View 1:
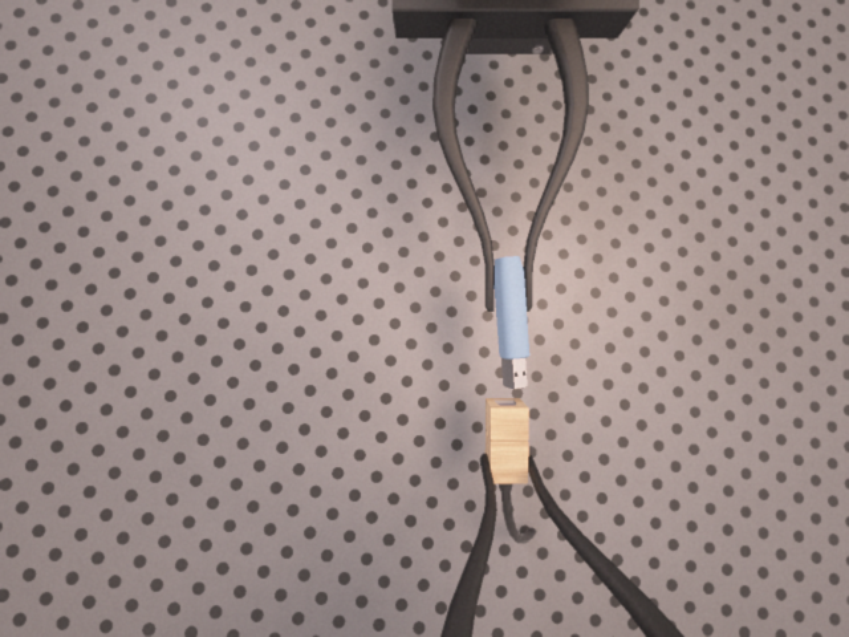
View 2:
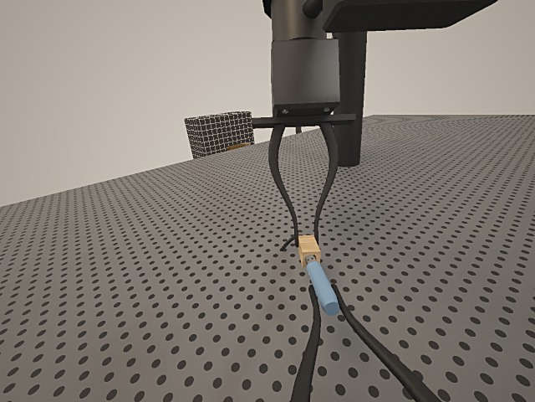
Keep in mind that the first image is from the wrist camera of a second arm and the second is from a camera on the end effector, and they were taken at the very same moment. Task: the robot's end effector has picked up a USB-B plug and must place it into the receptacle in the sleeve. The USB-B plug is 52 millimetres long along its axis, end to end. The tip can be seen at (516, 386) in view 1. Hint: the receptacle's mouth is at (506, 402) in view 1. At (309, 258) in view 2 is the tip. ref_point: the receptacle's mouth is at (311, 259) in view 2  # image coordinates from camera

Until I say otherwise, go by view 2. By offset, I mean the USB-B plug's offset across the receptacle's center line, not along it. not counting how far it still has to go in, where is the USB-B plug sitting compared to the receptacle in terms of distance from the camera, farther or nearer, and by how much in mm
nearer, 6.2 mm

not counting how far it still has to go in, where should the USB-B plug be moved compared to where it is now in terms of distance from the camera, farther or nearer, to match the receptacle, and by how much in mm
farther, 6.2 mm

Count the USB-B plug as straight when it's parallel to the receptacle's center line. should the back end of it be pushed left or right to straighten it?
left

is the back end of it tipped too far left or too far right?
right

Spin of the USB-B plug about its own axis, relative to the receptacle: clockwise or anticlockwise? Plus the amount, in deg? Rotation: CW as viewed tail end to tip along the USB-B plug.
Hard to tell from this view: probably between 2 degrees clockwise and 26 degrees anticlockwise. A closer look or another angle would help.

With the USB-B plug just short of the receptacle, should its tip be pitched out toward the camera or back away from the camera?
Back away from the camera

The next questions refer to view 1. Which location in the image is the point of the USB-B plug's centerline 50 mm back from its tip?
(507, 262)

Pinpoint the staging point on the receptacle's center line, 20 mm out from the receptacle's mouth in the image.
(506, 355)

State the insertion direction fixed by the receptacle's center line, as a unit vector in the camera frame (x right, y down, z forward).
[0.00, 1.00, 0.03]

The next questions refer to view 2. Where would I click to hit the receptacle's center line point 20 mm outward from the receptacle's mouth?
(316, 273)

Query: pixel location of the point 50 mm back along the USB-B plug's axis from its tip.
(331, 306)

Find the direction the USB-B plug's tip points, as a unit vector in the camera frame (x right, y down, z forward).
[-0.09, -0.30, 0.95]

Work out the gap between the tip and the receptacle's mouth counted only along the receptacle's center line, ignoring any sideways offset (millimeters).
8.1 mm

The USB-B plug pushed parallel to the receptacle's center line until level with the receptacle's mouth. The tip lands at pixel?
(307, 253)

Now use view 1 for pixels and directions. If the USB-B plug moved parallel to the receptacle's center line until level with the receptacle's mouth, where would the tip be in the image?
(516, 406)

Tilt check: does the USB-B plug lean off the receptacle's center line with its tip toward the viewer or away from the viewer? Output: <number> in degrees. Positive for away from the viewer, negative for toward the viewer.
0
